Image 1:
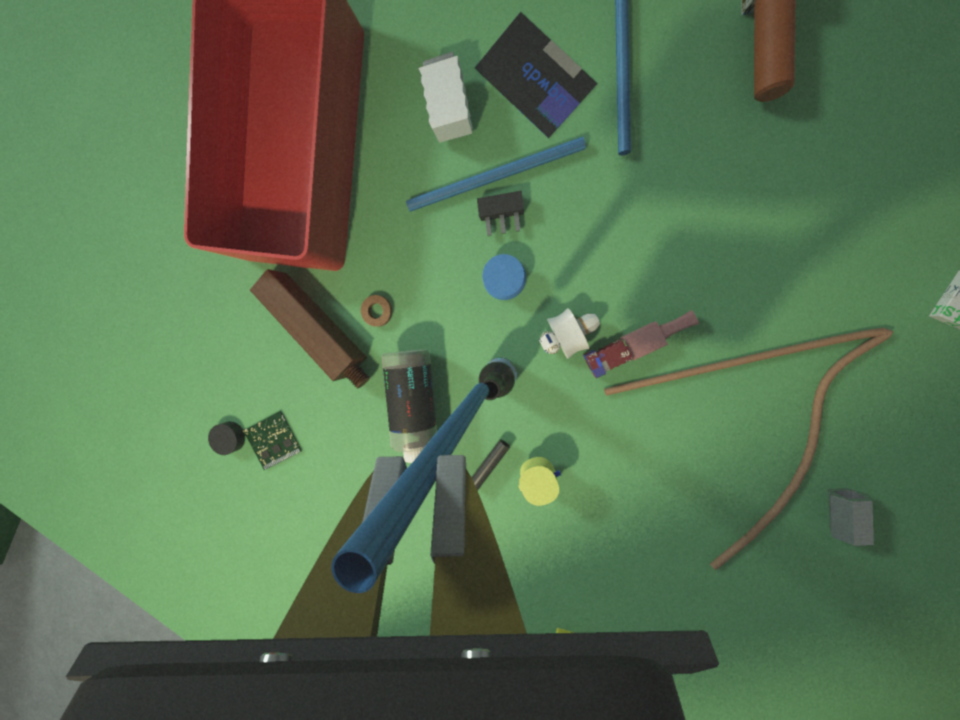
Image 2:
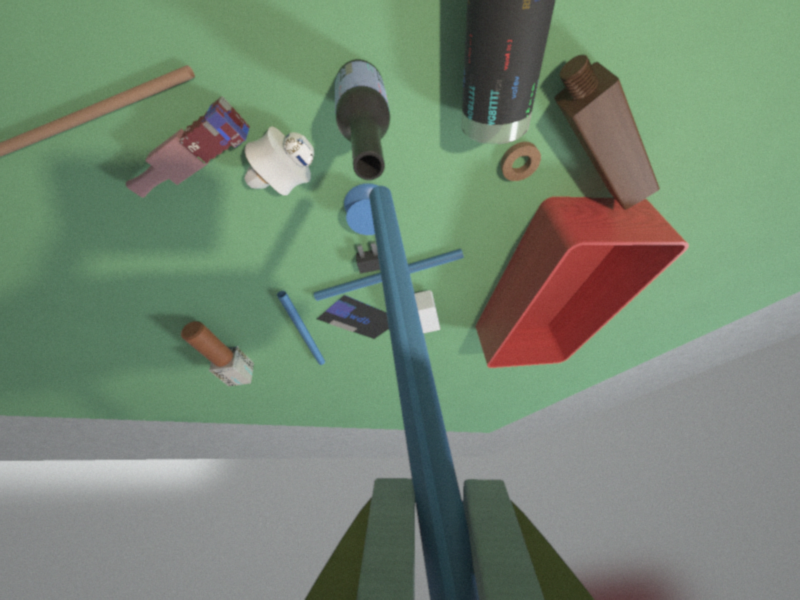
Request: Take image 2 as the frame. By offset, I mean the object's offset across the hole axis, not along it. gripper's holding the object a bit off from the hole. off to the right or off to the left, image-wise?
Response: to the right

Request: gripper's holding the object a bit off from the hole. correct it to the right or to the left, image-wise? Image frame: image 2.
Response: to the left

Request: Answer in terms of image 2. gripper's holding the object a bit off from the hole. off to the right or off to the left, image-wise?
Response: to the right

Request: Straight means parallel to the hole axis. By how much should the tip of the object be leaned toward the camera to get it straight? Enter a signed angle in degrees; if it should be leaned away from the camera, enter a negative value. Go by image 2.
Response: 3°

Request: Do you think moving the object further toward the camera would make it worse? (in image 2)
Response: No

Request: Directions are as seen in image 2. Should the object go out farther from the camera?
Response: No
